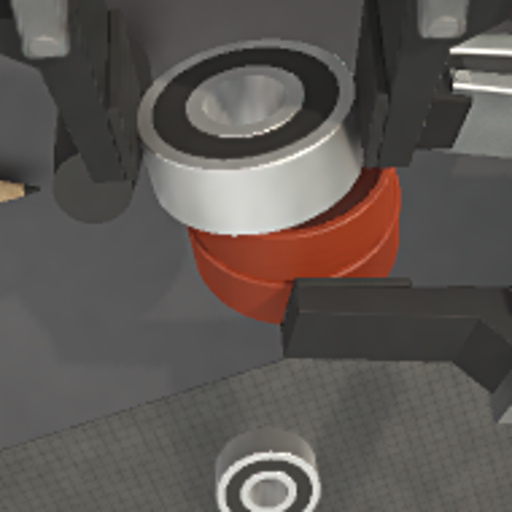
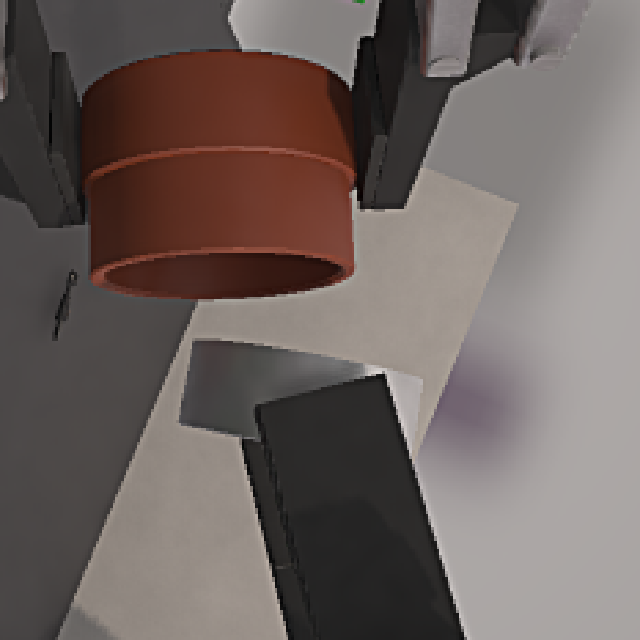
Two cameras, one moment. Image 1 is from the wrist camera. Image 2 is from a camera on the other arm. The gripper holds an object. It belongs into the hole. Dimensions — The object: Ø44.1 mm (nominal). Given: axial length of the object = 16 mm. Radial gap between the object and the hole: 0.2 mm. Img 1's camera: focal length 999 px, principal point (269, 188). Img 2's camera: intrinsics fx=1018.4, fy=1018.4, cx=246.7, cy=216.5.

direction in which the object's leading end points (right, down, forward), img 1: [0.15, 0.76, 0.64]
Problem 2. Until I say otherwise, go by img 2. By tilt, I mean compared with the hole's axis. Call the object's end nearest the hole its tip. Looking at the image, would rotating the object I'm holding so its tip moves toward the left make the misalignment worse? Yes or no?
No
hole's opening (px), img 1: (285, 148)
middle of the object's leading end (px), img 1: (257, 161)
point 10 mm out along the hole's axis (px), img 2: (224, 331)
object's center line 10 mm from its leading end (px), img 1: (249, 123)
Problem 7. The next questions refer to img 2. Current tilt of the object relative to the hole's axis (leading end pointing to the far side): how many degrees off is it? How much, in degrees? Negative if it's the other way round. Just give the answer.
-3
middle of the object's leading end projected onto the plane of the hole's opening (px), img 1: (263, 205)
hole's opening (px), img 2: (222, 278)
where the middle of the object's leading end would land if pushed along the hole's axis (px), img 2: (302, 281)
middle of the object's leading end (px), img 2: (306, 360)
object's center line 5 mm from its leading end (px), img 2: (302, 387)
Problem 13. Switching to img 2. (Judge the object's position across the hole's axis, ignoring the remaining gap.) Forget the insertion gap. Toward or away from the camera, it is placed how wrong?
Too far away from the camera
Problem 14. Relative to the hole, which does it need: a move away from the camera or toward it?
toward
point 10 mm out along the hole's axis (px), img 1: (282, 119)
